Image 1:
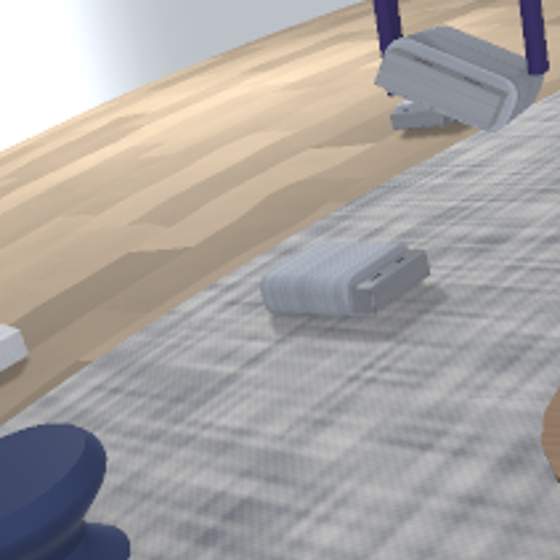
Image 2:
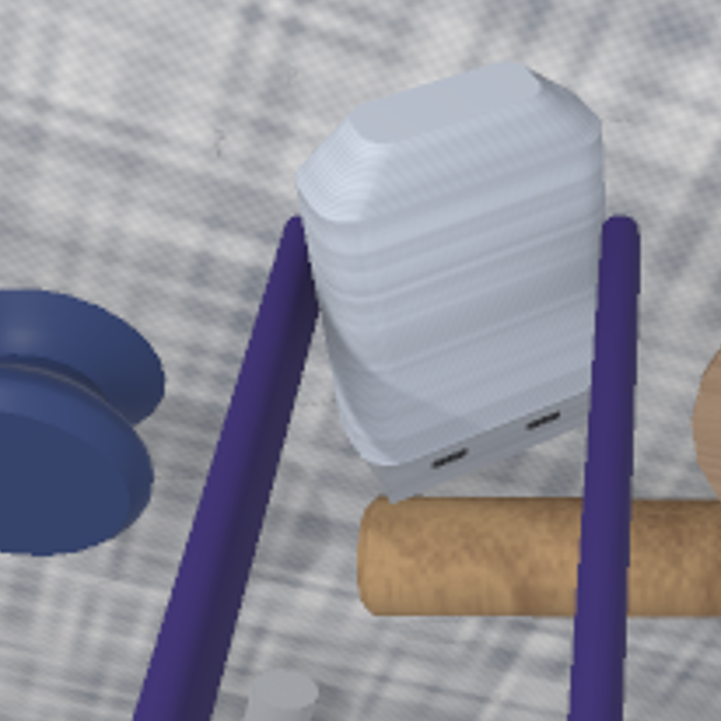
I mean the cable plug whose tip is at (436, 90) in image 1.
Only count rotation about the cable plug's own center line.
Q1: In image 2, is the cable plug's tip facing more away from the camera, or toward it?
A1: Away
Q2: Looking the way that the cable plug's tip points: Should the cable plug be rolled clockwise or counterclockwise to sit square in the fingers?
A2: Clockwise
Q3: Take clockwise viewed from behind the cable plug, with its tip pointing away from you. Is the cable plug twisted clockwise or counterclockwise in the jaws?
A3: Counterclockwise
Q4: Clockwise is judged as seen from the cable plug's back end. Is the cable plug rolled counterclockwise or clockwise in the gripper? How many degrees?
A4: Counterclockwise, 31 degrees
